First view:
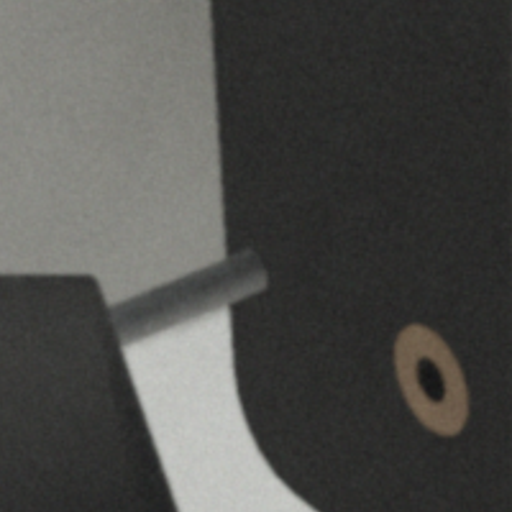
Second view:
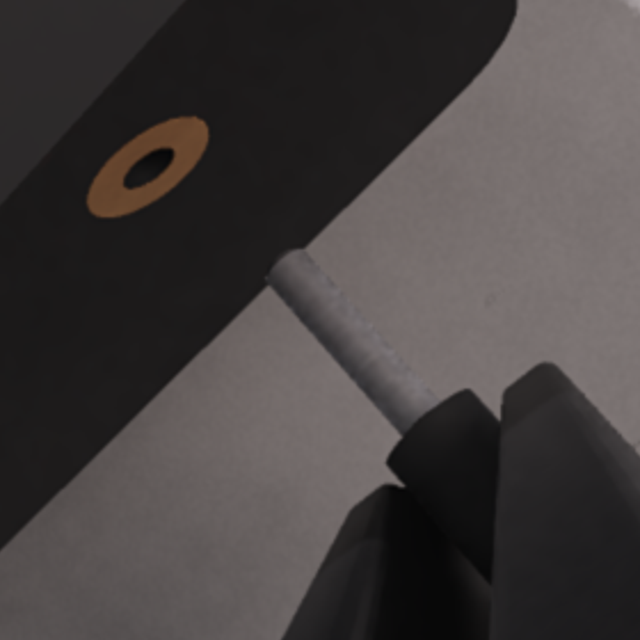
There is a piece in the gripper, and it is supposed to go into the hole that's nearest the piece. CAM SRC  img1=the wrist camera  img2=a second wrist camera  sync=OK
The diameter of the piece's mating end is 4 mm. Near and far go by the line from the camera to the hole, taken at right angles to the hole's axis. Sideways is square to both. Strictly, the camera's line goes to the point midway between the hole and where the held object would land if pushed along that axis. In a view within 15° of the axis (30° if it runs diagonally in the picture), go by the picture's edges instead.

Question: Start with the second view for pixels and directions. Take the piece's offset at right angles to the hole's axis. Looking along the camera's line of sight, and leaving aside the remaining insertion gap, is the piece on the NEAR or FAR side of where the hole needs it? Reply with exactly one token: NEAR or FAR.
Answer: FAR

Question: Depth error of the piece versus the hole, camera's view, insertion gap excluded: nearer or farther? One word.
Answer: farther

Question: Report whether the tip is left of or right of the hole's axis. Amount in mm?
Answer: right, 4 mm

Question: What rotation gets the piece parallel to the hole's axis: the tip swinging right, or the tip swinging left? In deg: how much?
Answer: right, 3 degrees

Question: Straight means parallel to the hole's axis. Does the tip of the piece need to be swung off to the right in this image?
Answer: Yes.

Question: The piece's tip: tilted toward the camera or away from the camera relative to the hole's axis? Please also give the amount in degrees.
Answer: away, 1 degree

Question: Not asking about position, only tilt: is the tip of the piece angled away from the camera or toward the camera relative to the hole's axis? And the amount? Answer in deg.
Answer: away, 1 degree
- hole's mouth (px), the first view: (430, 379)
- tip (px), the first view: (259, 267)
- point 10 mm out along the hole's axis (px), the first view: (338, 416)
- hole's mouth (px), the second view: (148, 168)
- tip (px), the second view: (281, 261)
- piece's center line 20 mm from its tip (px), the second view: (446, 447)
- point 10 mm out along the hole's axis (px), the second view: (231, 277)
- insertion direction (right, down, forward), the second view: [-0.58, -0.73, 0.35]
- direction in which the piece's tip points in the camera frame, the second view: [-0.62, -0.69, 0.37]
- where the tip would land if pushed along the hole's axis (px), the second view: (252, 224)
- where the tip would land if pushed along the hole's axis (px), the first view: (294, 255)
